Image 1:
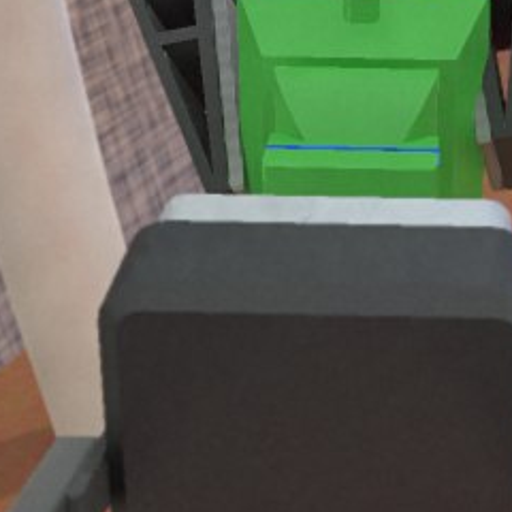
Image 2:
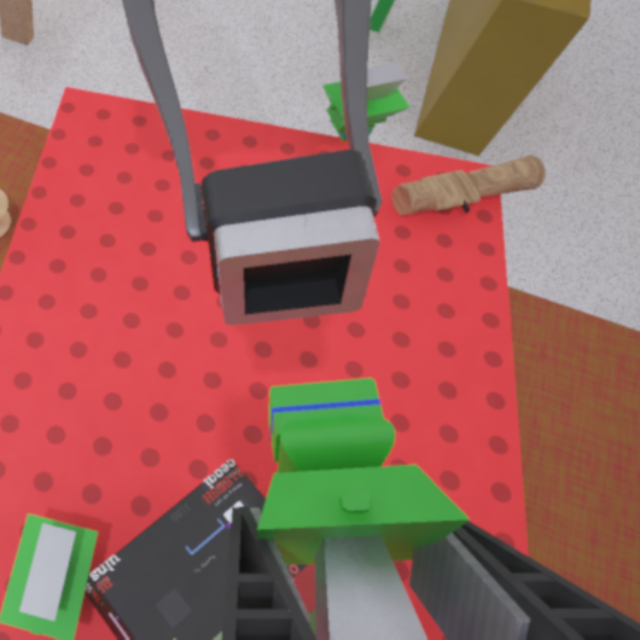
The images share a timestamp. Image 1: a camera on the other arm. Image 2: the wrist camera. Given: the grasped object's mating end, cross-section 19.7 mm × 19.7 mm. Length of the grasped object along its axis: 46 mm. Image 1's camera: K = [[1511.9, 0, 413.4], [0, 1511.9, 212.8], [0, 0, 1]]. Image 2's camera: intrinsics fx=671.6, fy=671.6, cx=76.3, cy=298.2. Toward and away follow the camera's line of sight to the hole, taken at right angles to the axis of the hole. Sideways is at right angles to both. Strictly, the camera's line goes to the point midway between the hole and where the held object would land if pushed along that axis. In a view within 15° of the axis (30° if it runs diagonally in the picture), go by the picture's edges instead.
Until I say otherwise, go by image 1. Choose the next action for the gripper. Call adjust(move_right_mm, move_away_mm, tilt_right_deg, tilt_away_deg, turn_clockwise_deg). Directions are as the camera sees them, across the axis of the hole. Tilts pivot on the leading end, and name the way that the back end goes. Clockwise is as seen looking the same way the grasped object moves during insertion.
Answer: adjust(0.2, -0.3, 0, 0, 0)
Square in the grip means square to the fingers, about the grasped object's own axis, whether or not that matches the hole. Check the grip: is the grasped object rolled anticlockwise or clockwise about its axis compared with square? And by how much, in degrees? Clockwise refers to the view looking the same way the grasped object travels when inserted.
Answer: Anticlockwise, 12.9 degrees
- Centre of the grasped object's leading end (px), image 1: (349, 245)
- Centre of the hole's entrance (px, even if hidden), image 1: (337, 353)
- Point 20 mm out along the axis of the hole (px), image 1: (348, 268)
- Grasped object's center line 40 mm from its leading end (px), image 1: (366, 130)
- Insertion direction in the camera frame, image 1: [-0.01, 0.38, -0.92]
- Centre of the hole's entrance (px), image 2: (294, 286)
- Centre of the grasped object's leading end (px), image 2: (317, 398)
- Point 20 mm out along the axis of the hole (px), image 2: (310, 367)
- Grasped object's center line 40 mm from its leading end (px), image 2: (356, 609)
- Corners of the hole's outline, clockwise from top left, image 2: (243, 267), (352, 253), (341, 304), (244, 314)
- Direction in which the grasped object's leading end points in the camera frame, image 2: [-0.01, -0.87, 0.49]
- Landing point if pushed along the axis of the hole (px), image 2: (295, 287)
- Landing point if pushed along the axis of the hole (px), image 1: (335, 356)
